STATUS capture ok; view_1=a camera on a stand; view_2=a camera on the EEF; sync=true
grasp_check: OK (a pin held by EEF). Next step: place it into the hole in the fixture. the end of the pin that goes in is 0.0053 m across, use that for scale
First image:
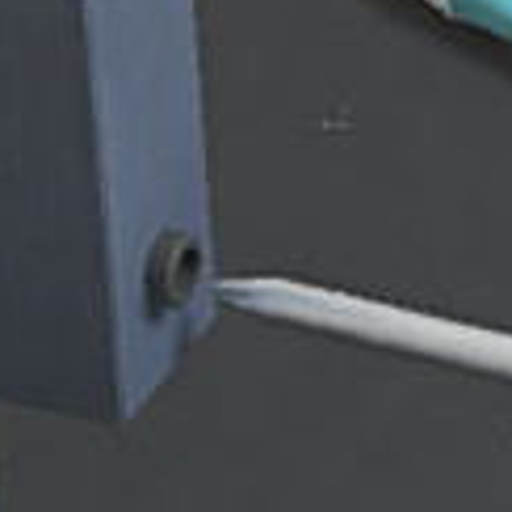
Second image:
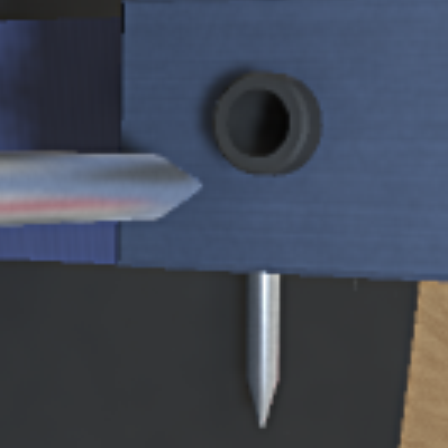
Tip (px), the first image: x=212, y=285
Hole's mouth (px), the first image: x=187, y=271
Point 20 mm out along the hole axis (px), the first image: x=340, y=304
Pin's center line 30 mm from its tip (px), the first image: x=442, y=343
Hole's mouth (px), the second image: x=258, y=123
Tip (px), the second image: x=197, y=185
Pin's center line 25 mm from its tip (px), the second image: x=32, y=188
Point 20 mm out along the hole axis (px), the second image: x=146, y=113
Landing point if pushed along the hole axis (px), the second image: x=198, y=185
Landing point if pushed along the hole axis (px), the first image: x=211, y=285

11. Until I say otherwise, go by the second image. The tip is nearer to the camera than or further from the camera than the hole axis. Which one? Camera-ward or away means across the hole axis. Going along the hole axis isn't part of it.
Further

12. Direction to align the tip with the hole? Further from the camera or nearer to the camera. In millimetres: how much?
Nearer, 5.3 mm

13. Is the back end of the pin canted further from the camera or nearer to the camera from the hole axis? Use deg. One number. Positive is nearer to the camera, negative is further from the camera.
-3

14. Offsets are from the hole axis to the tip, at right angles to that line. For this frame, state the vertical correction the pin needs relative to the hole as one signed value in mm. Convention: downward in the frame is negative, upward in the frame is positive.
+5.6 mm

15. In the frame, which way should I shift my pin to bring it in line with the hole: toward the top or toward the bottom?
top

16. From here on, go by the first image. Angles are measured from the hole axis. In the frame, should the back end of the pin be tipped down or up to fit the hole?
up

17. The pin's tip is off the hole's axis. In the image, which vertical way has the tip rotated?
Up

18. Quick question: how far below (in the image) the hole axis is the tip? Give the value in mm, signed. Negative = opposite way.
1.0

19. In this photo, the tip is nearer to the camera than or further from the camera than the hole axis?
Further

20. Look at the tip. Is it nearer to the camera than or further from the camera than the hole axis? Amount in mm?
Further, 7.7 mm
